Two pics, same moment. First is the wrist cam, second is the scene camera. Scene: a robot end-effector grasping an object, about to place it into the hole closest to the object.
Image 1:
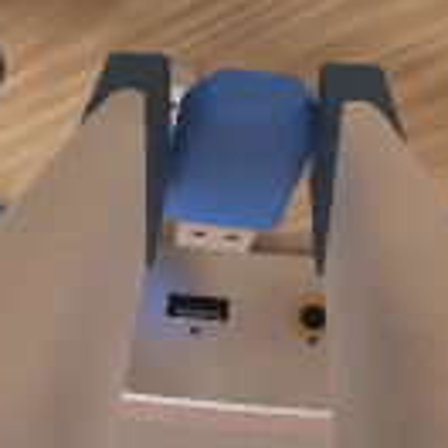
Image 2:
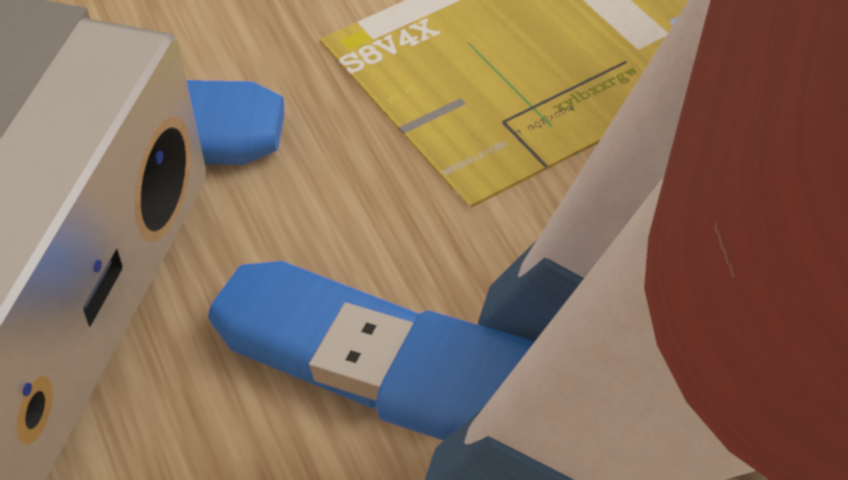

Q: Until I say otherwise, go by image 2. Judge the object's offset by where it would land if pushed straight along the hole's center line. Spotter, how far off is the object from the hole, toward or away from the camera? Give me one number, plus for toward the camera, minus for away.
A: +5 mm

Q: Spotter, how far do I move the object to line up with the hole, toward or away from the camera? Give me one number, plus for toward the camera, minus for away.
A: -5 mm

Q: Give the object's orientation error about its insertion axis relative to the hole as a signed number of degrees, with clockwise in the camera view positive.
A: -2°

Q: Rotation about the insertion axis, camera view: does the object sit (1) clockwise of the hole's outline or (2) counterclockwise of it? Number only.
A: 2

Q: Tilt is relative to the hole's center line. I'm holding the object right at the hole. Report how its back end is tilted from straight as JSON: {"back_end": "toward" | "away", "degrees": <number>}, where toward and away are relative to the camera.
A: {"back_end": "toward", "degrees": 7}

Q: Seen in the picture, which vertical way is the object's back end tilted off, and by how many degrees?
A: Down, 4°

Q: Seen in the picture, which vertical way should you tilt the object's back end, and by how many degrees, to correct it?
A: Up, 4°
